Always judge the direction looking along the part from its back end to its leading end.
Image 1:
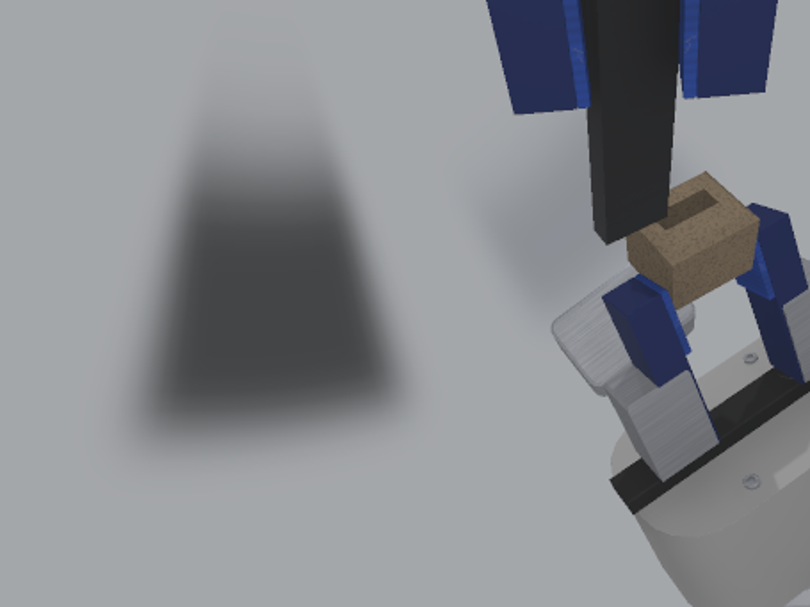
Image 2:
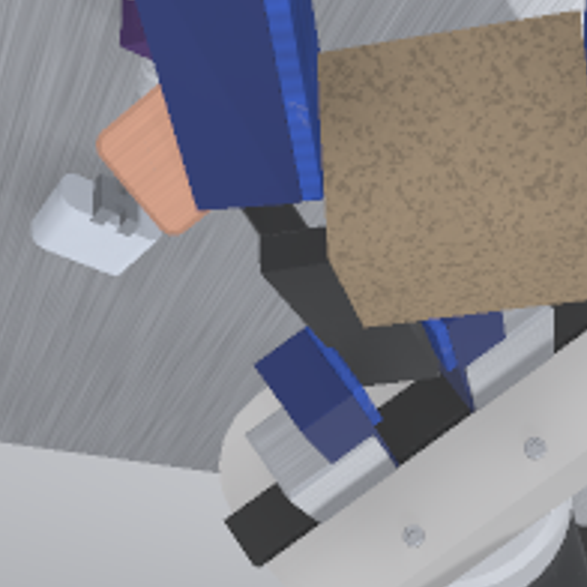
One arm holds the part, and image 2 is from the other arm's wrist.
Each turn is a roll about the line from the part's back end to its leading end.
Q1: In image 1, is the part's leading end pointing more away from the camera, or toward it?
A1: Away
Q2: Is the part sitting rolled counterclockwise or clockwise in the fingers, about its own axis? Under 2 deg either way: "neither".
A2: Counterclockwise
